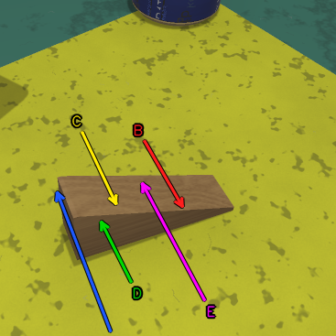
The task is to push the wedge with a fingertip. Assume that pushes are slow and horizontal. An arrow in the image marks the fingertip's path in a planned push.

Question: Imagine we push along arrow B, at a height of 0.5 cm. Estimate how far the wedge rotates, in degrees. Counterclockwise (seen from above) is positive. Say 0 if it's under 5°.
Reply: -32

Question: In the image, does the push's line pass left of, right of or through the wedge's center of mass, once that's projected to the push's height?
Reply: Right of it

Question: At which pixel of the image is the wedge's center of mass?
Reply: (128, 209)

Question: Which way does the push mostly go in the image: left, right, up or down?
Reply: down

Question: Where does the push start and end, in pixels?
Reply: From (144, 141) to (182, 206)
